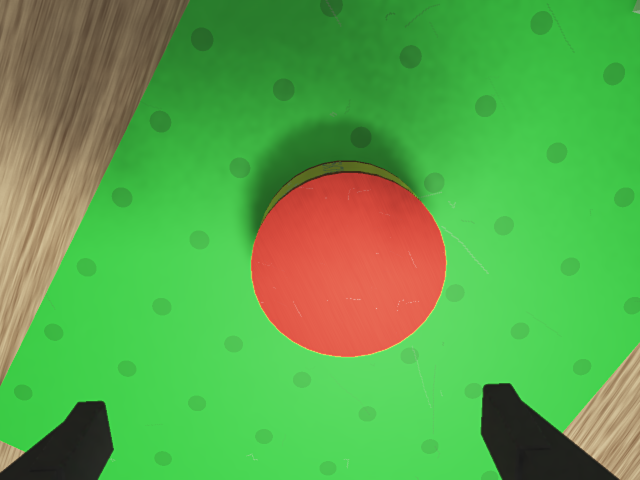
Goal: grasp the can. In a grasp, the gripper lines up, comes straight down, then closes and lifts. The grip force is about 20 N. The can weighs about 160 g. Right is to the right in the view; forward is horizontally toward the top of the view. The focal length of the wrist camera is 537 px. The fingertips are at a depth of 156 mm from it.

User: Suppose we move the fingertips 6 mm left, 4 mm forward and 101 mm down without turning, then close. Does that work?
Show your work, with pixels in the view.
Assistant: Open fingertips: (174, 284) and (404, 274)
Their height above the table: 19 mm
Way in: a finger hits the can at (413, 268).
Answer: No

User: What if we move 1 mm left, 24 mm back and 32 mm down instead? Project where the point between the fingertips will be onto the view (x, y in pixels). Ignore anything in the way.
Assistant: (295, 421)

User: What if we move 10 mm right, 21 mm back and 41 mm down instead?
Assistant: (326, 400)
